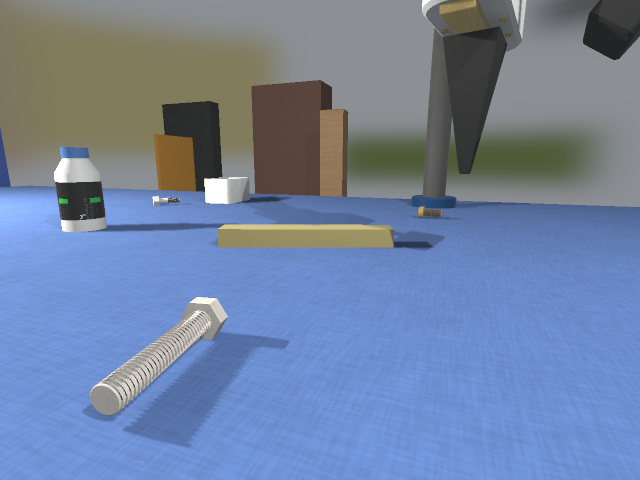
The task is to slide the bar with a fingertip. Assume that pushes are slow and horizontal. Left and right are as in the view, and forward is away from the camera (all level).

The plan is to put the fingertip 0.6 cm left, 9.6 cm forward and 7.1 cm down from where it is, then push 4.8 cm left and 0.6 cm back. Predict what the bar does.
It slides along with almost no turn.
